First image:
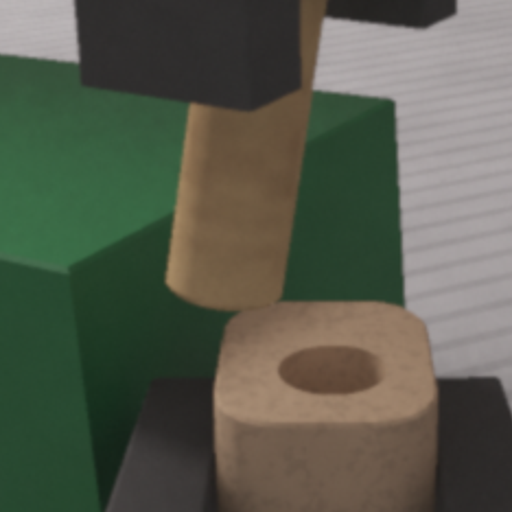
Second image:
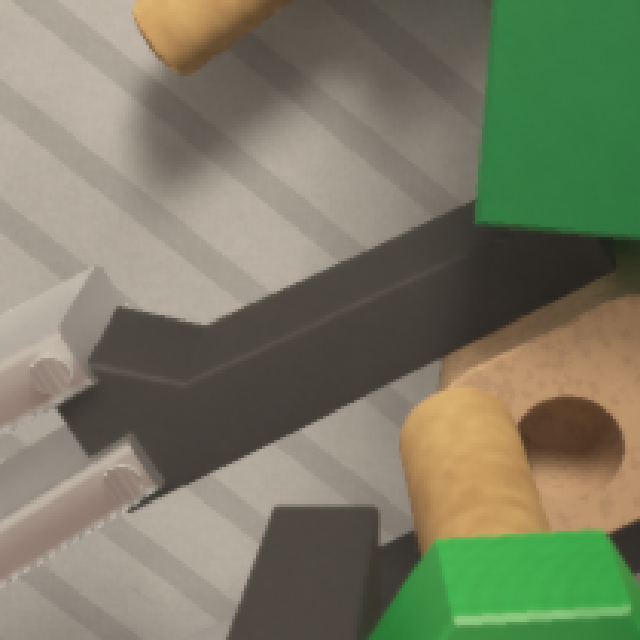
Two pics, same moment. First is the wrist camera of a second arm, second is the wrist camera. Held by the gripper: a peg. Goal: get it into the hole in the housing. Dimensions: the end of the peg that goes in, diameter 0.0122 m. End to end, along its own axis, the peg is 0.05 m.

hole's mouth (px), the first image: (332, 369)
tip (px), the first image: (223, 293)
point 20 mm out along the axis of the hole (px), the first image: (332, 204)
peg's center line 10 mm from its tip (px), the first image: (236, 203)
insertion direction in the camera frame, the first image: [0.00, 0.94, 0.33]
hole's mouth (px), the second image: (567, 448)
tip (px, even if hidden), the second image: (458, 437)
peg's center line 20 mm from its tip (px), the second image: (485, 542)
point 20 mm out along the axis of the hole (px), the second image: (571, 532)
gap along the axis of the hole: 12 mm
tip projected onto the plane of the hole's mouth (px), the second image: (462, 389)
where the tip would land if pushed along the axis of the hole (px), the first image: (226, 398)

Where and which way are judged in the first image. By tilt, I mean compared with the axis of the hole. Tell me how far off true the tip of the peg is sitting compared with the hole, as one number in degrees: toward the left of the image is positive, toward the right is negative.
9°

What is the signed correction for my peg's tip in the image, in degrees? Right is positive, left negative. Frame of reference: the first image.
9°

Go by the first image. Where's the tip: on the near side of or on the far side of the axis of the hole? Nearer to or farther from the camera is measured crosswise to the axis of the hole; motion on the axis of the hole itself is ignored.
near side

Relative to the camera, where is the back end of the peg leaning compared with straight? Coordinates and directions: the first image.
Away from the camera

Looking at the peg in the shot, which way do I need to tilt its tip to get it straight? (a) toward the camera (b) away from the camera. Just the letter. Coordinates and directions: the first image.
b

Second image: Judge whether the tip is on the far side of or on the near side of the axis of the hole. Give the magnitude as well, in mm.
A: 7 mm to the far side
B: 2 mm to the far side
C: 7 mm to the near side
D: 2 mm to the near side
C

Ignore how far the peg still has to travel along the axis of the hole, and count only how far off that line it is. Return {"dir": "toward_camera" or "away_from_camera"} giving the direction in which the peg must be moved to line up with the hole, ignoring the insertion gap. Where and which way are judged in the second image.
{"dir": "away_from_camera"}
